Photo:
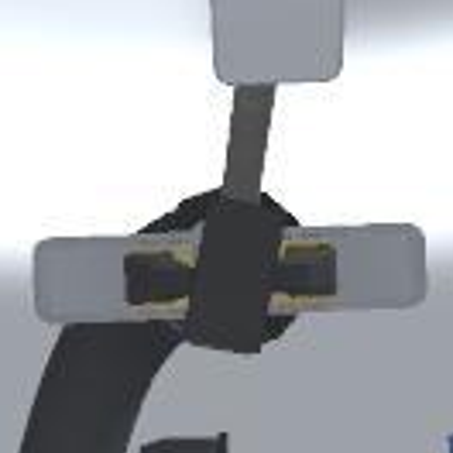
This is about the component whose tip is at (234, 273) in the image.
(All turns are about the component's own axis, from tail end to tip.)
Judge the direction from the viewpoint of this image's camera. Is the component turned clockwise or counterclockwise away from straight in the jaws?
Clockwise

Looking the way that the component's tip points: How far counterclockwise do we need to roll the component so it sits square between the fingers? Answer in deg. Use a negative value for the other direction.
-14
